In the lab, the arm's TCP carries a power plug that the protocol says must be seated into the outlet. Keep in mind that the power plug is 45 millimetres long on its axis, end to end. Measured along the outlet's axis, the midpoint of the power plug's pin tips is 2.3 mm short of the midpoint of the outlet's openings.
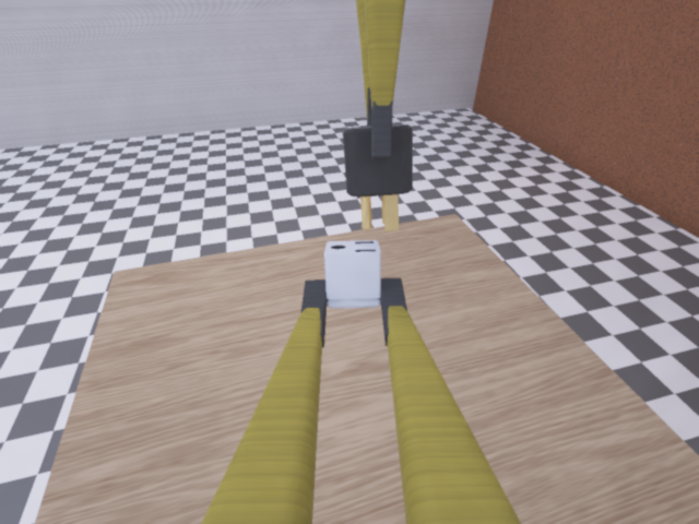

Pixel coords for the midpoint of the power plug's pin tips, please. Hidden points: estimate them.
x=379, y=227
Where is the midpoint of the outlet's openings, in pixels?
x=352, y=246
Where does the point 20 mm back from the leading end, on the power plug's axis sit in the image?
x=377, y=185
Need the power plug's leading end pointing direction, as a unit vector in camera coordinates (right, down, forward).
[0.07, 0.93, 0.36]
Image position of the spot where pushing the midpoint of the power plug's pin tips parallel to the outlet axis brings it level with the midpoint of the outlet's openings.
x=379, y=232
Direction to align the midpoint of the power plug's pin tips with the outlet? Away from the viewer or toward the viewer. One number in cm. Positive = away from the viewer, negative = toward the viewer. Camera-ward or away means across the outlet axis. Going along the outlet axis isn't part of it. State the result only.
-2.54
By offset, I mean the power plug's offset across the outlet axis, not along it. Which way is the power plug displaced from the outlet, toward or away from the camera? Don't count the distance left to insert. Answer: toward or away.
away
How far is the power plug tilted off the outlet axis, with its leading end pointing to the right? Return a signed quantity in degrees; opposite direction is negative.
+2
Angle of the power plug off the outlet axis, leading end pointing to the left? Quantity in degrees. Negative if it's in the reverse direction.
-2
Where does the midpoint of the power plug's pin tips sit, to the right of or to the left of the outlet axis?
right
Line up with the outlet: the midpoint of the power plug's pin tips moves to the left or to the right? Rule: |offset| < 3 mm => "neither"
left
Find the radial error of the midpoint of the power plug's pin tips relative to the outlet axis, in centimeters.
2.81
